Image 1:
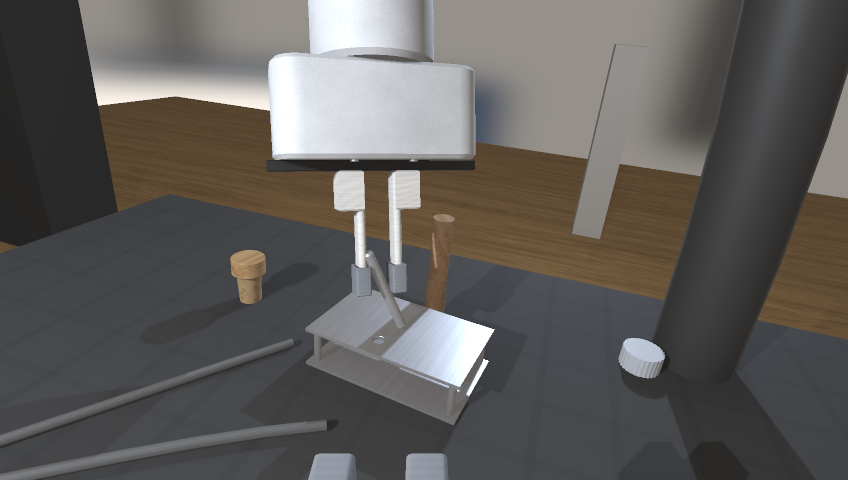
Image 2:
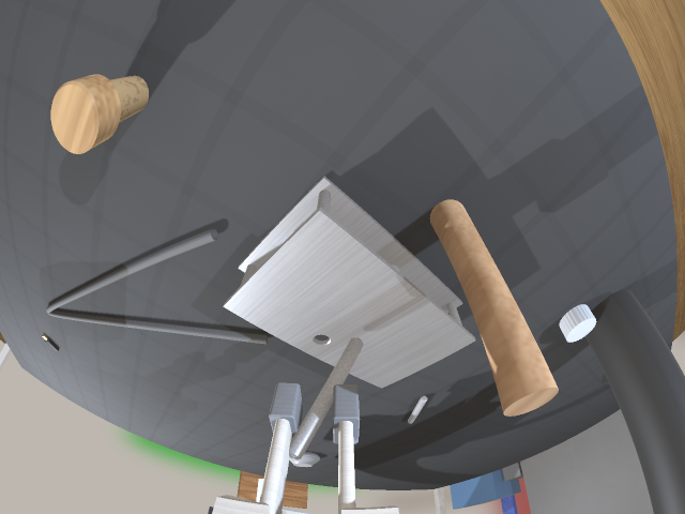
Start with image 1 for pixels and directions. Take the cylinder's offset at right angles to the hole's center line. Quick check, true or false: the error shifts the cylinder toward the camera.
False
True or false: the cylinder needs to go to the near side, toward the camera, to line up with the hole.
True
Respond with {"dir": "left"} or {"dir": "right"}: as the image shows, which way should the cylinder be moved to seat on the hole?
{"dir": "left"}
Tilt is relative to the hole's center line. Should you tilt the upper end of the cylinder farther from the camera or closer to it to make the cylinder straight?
farther
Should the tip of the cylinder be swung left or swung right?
It should be swung left.
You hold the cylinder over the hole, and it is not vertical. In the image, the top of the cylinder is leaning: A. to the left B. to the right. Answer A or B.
A
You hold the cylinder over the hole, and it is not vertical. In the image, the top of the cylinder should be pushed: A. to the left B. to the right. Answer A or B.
B
